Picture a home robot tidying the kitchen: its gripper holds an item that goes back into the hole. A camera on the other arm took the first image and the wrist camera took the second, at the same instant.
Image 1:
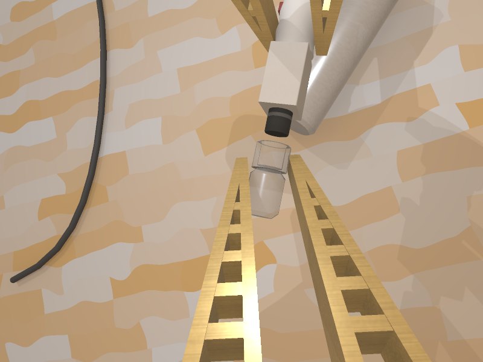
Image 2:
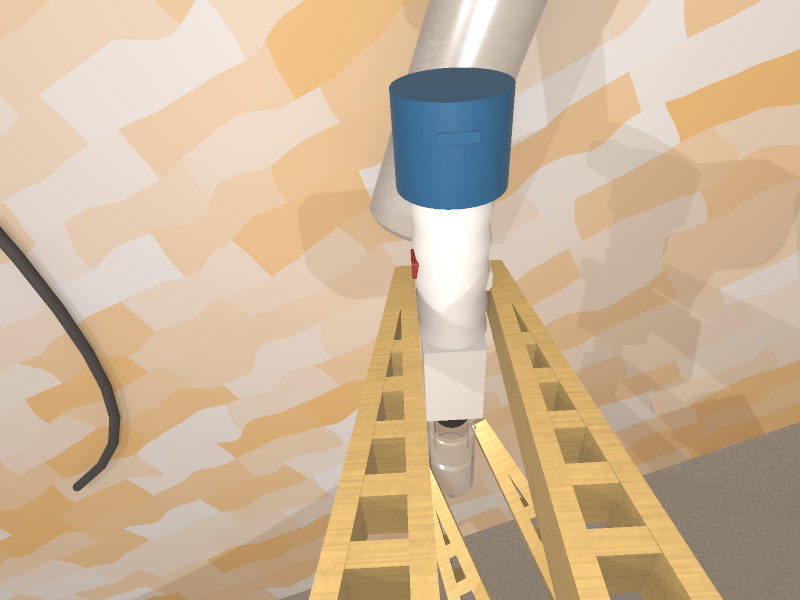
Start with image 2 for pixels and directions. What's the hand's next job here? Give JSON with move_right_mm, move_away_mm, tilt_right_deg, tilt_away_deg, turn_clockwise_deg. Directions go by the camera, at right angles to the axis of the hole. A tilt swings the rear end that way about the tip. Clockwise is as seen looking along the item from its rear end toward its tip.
{"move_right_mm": 0.0, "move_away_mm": 0.0, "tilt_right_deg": 0, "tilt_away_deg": 0, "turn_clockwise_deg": 0}
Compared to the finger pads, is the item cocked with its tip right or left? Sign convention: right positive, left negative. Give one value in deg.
0
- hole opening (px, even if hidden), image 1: (274, 144)
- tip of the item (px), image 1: (276, 134)
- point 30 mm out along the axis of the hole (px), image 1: (291, 57)
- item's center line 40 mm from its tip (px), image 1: (299, 19)
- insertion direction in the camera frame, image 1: [-0.20, 0.98, -0.05]
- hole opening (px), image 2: (451, 424)
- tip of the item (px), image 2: (451, 414)
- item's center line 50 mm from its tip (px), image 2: (451, 226)
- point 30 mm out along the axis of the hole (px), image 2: (451, 329)
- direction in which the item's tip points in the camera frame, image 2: [0.06, 0.79, 0.61]
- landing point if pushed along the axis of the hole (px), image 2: (451, 424)
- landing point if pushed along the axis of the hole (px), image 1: (274, 144)
